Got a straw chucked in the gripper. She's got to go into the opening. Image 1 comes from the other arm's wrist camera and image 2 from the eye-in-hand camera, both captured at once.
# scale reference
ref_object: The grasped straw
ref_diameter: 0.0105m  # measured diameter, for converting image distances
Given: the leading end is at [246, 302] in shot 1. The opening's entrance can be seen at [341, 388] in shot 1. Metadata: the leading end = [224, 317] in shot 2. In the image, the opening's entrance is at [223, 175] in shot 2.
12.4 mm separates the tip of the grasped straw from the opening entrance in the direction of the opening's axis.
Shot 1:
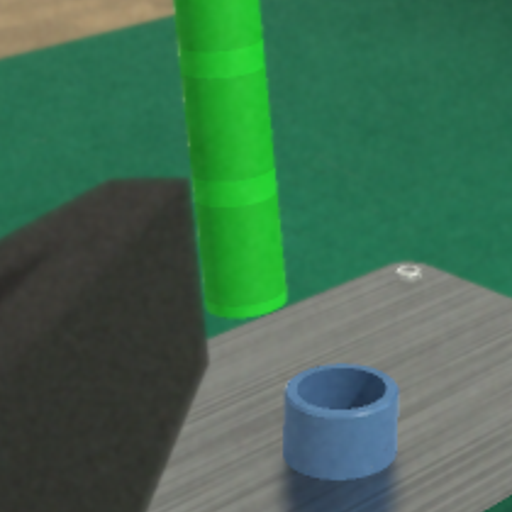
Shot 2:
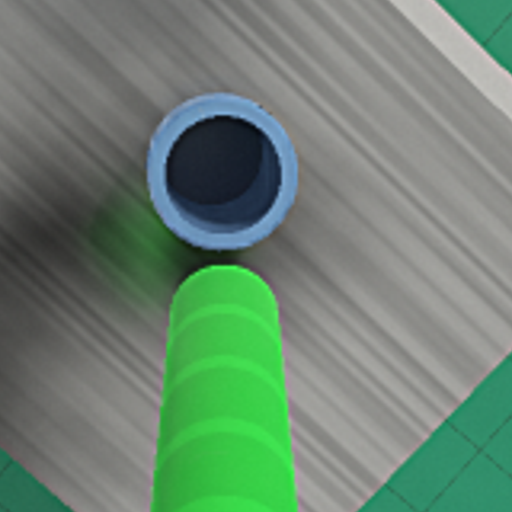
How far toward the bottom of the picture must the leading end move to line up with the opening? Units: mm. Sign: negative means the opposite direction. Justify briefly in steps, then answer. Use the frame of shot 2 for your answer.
Leading end at [224, 317], opening at [223, 175]
Gap along the axis ≈ 12.4 mm
Pushed straight in, it lands at [218, 299]
Its miss has a component of 124.4 px toward the bottom of the picture
Scale that way ≈ 9.83 px/mm
Offset = 124.4 / 9.83 = 12.7 mm
So: -12.7
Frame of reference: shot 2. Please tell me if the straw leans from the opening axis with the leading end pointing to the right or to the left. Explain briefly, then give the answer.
Leading end at [224, 317]
50 mm back along its center line: [224, 486]
If it were straight, that would be at [256, 421]
The difference has a component of 31.9 px to the left
At about 13.54 px/mm, that's 31.9 / 13.54 = 2.4 mm
Its rear end leans asin(2.4 / 50) = 3° that way, so its leading end points to the right
So: Right
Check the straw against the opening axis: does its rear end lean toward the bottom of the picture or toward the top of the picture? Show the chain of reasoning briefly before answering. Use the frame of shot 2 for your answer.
Leading end at [224, 317]
50 mm back along its center line: [224, 486]
If it were straight, that would be at [256, 421]
The difference has a component of 65.8 px toward the bottom of the picture
At about 13.25 px/mm, that's 65.8 / 13.25 = 5.0 mm
Its rear end leans asin(5.0 / 50) = 6° that way, so its leading end points toward the top of the picture
So: Down
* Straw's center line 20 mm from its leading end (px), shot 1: [232, 159]
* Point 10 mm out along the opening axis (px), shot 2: [228, 183]
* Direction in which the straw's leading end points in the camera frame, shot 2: [0.00, -0.35, 0.94]
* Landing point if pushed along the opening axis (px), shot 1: [246, 386]
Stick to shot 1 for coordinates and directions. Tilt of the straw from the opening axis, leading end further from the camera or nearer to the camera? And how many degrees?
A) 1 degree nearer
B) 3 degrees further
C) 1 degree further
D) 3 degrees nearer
D
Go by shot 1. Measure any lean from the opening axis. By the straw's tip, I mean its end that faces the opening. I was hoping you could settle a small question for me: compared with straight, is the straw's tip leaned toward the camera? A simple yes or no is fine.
Yes
